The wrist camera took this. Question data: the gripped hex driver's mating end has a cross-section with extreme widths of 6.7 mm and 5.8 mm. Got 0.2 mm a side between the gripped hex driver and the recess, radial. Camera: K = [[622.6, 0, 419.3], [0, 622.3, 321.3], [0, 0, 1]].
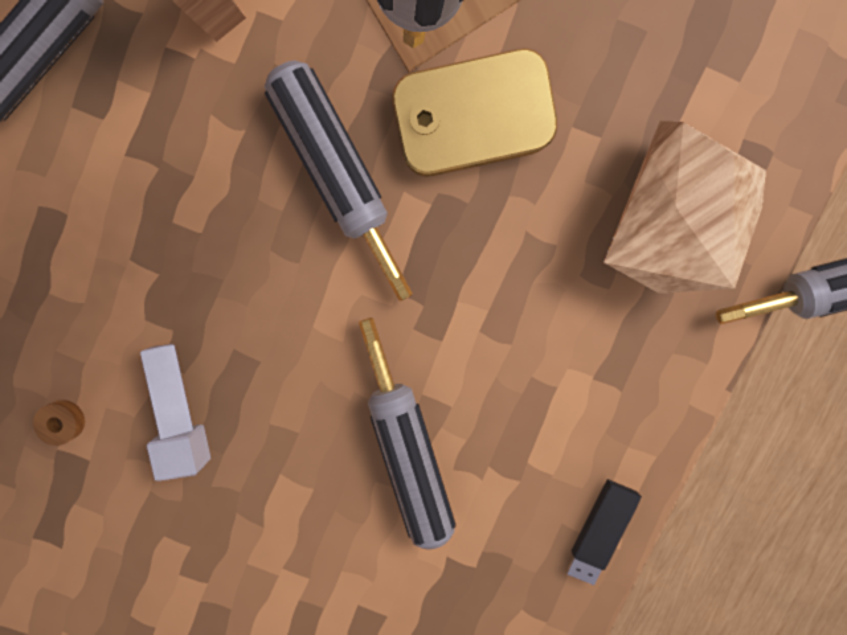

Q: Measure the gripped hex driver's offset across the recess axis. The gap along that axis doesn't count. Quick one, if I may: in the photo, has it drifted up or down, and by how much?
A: Up, 7.6 mm
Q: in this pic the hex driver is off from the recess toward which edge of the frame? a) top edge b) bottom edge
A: a
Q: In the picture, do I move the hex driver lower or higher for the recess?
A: Move it lower in the picture.
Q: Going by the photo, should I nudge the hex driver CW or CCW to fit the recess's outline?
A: Nudge it 11.8° CCW.
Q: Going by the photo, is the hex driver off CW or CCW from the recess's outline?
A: It's off 11.8° CW.
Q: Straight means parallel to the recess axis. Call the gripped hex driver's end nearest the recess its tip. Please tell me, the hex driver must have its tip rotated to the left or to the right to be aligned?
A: To the right.
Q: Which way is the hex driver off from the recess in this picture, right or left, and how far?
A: Left, 3.7 mm
